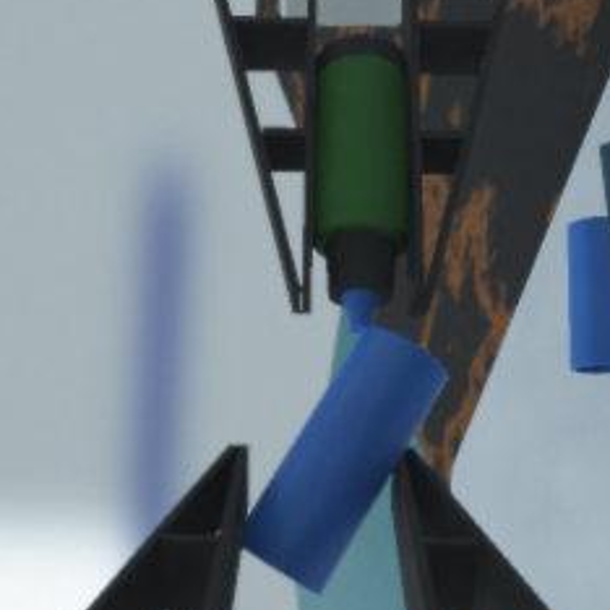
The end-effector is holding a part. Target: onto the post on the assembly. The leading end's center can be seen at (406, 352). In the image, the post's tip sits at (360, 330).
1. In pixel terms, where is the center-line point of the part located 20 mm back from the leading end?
(345, 452)
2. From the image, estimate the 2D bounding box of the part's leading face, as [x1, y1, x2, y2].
[364, 325, 449, 379]
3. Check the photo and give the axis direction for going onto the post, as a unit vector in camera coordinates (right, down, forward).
[0.01, -0.95, 0.31]
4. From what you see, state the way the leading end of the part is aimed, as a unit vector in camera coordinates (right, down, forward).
[0.52, -0.84, 0.18]
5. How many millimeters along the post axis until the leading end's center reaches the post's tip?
4 mm
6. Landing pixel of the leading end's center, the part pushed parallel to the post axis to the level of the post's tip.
(405, 329)
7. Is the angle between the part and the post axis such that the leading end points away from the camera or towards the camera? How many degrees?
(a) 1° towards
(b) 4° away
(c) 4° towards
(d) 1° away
c
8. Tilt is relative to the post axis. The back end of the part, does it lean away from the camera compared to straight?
Yes
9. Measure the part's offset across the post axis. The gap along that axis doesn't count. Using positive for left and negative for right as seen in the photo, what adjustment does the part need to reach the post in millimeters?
+8 mm
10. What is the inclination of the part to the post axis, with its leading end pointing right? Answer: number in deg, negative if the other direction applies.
31
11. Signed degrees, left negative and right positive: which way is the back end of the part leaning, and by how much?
-31°
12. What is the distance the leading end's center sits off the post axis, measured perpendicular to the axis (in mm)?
8
